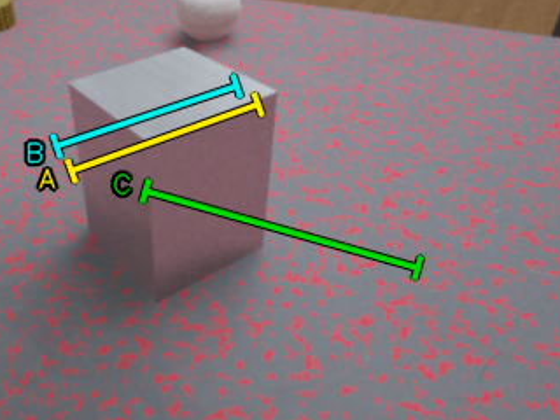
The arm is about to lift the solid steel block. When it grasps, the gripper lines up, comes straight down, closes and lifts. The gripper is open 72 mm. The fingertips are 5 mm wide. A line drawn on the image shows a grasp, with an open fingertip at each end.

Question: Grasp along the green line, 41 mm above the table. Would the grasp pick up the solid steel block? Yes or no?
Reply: No
